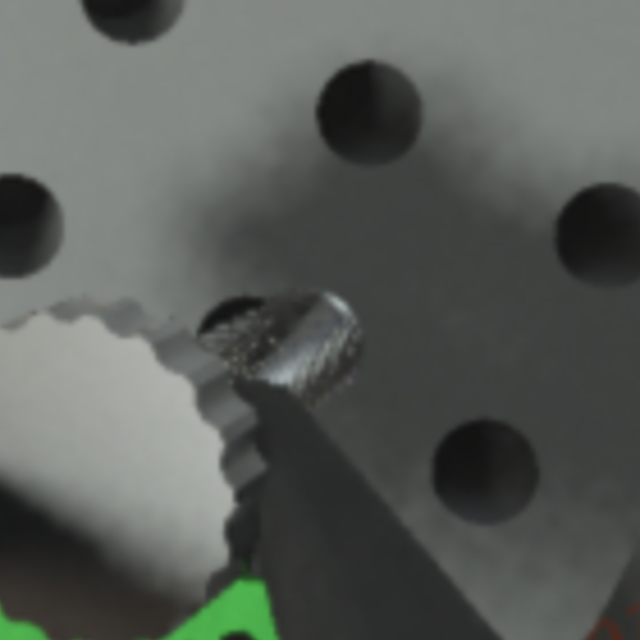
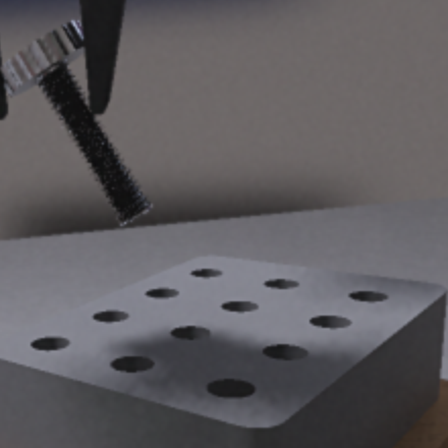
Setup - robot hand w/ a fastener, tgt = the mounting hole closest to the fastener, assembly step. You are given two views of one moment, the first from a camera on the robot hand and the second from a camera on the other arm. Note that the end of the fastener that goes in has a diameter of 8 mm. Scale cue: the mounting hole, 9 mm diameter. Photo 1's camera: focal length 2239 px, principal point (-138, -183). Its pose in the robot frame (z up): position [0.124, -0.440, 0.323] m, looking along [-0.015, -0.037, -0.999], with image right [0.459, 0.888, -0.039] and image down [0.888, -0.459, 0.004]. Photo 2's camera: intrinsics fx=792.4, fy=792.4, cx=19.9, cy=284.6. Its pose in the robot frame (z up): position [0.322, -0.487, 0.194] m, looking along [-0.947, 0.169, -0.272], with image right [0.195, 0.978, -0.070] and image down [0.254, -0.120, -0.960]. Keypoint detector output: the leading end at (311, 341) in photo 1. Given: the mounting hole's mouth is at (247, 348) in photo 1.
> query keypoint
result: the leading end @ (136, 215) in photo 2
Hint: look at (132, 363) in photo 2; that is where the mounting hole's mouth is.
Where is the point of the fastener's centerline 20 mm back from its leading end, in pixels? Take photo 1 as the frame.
(204, 405)

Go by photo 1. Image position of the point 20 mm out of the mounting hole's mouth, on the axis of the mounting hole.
(282, 412)

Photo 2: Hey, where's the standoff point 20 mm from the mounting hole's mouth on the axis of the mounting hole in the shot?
(129, 270)

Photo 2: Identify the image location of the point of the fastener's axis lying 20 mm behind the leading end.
(86, 131)

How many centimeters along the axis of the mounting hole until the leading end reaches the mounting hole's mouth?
2.95 cm

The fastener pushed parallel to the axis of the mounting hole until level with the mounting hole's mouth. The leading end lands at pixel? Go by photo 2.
(140, 350)

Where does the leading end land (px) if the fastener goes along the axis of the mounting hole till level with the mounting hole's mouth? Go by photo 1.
(255, 258)

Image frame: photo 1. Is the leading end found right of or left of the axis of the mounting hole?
right

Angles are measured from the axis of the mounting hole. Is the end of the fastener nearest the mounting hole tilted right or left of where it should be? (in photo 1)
right

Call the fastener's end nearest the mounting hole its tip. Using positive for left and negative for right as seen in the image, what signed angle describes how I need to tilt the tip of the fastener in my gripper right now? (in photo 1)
29°

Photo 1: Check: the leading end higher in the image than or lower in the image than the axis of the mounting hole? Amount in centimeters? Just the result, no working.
higher, 0.77 cm

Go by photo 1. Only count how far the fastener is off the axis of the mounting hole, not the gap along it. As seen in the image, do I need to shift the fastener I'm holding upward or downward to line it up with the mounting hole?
downward

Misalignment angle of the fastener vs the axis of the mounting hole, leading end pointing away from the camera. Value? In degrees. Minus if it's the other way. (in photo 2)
-5

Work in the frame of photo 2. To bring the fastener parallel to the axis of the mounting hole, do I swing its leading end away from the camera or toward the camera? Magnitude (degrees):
away, 5°
